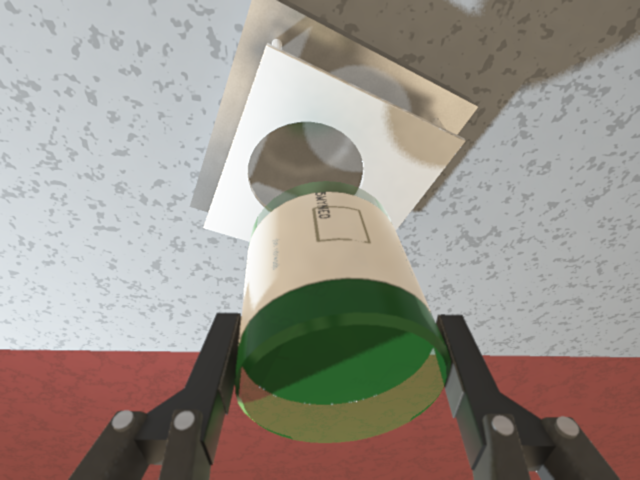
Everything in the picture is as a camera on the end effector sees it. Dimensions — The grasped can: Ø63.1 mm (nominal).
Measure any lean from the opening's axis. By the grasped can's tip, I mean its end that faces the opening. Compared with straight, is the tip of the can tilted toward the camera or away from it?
The tip is tilted 5° away from the camera.

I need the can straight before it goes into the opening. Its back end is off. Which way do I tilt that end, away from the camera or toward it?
Away from the camera.

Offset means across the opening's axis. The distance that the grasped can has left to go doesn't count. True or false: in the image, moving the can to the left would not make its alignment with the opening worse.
True

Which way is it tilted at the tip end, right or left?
left

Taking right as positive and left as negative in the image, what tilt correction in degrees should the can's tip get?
2°
